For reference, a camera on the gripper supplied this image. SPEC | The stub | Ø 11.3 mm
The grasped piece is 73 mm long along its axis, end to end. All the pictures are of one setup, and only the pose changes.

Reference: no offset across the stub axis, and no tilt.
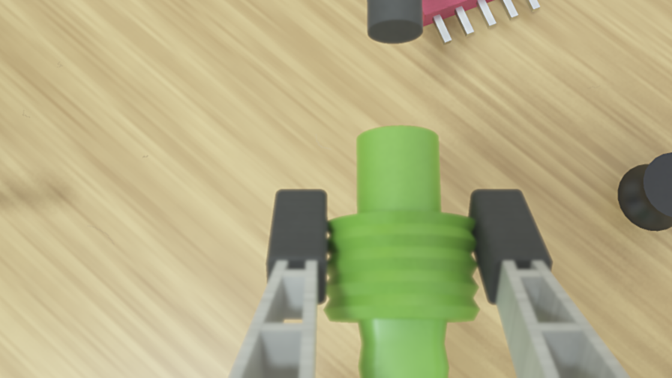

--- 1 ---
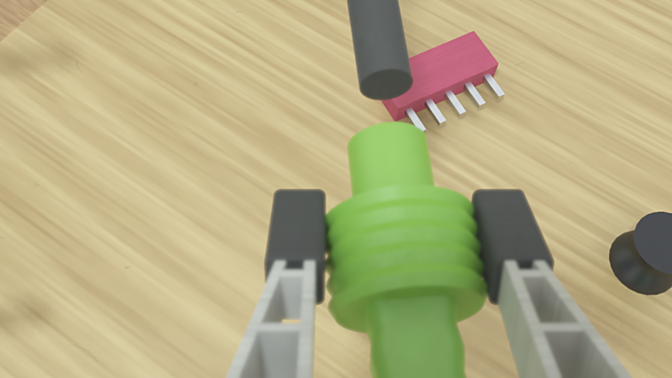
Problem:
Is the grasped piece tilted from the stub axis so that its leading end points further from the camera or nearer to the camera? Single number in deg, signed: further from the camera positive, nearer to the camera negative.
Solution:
+2.3
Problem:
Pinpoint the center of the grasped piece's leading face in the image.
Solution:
(386, 143)
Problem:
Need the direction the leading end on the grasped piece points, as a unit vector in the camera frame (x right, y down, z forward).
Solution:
[-0.08, -0.88, 0.47]

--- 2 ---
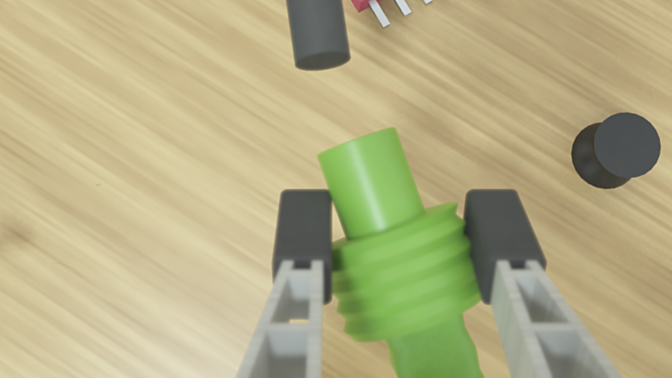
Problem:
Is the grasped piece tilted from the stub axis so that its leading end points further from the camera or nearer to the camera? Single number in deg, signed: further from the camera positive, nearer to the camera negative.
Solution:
-7.9
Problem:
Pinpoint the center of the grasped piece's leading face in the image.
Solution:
(355, 140)
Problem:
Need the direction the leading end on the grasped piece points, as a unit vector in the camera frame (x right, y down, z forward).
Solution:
[-0.34, -0.94, 0.00]

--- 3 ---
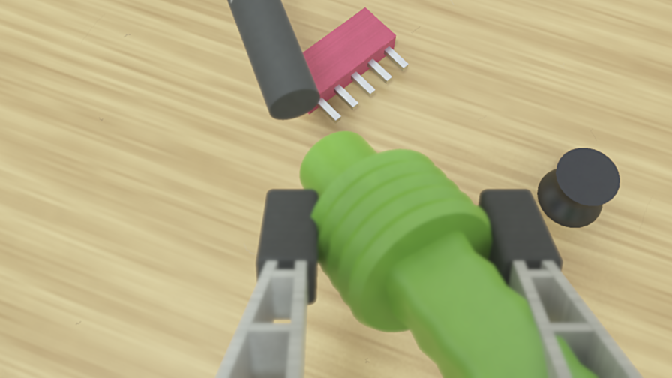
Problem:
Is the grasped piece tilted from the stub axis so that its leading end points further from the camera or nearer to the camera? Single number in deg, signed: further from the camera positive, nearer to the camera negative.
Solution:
+23.3
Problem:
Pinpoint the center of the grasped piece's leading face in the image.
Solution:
(334, 164)
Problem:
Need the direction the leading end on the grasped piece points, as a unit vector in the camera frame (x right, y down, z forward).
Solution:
[-0.46, -0.57, 0.69]

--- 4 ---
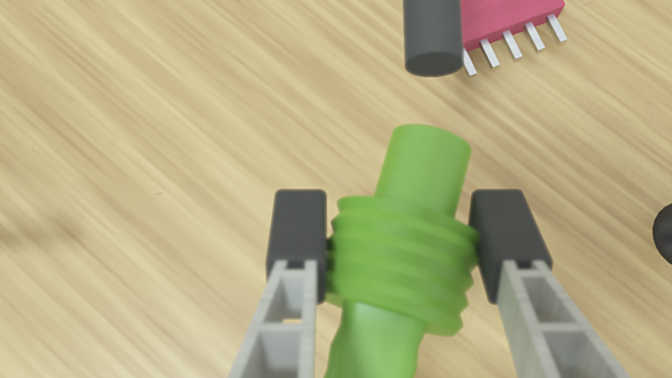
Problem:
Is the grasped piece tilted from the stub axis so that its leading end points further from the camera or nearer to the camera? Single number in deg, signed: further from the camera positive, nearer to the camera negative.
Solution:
+2.6
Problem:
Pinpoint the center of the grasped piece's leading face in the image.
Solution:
(432, 141)
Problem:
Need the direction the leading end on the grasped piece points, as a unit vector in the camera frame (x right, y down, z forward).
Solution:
[0.29, -0.92, 0.26]

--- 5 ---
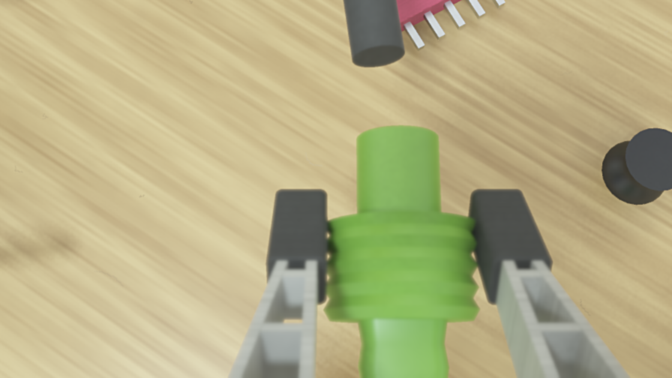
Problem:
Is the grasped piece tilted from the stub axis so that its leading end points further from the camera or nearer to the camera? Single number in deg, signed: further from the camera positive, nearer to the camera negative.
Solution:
+1.3
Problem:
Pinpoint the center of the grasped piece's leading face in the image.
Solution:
(397, 137)
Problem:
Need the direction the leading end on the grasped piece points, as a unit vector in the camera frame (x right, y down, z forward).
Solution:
[0.00, -0.97, 0.22]

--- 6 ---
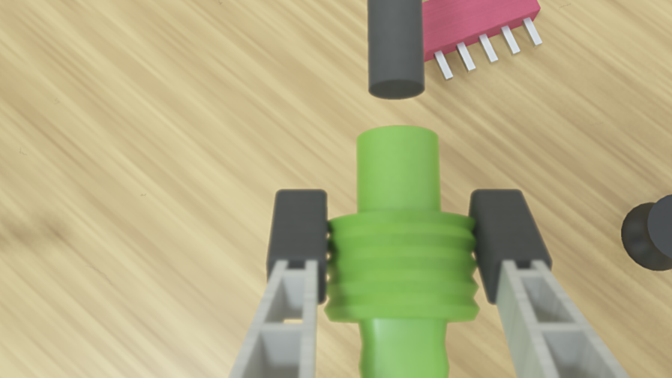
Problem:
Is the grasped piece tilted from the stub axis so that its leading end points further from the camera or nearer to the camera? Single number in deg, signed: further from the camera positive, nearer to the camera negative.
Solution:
+0.2
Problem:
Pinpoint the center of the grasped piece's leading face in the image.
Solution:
(397, 137)
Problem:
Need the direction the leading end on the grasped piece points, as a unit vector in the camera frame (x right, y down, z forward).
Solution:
[0.00, -0.97, 0.23]

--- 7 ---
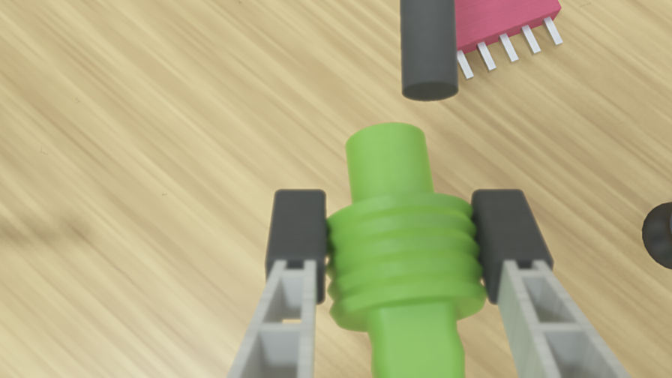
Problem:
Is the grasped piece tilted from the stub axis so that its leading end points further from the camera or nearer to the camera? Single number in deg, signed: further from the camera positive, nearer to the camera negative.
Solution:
+9.9
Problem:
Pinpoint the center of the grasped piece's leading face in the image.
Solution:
(384, 141)
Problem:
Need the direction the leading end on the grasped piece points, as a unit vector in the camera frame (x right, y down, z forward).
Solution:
[-0.10, -0.91, 0.39]
